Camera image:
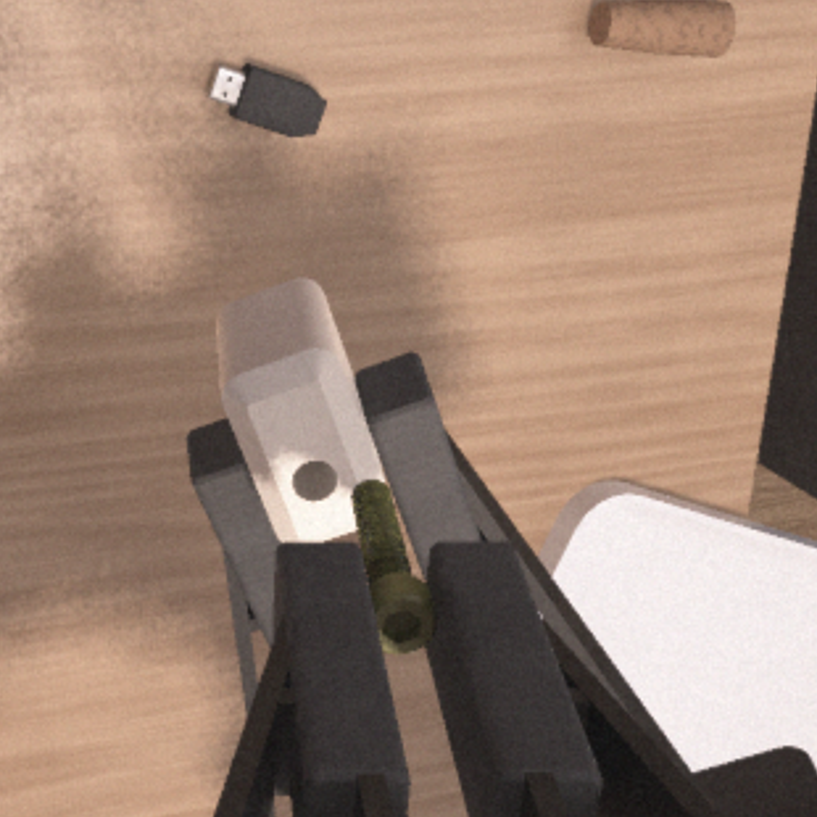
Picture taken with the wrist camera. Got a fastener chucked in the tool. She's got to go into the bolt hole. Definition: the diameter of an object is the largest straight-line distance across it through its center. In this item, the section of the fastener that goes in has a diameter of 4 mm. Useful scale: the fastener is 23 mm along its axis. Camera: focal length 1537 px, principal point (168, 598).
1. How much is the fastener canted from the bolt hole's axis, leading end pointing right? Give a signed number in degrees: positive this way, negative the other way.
0.0
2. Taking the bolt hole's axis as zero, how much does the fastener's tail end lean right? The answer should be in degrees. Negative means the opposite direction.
0.0
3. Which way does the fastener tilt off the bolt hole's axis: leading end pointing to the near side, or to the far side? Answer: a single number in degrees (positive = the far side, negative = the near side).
0.0
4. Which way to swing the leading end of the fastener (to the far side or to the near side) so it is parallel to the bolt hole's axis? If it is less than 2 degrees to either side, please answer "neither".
neither
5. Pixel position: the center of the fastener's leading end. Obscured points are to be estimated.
(370, 495)
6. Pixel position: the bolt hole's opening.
(314, 481)
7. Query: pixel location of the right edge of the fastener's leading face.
(390, 491)
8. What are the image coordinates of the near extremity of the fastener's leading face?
(367, 478)
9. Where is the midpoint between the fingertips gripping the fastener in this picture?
(390, 589)
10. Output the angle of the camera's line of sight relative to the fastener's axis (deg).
29.4
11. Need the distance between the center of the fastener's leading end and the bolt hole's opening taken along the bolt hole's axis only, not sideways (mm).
3.1
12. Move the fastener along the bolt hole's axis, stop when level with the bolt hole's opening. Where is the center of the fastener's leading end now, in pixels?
(367, 481)
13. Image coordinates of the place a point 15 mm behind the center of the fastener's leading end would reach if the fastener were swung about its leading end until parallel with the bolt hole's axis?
(389, 576)
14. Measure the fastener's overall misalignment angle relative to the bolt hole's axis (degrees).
0.0
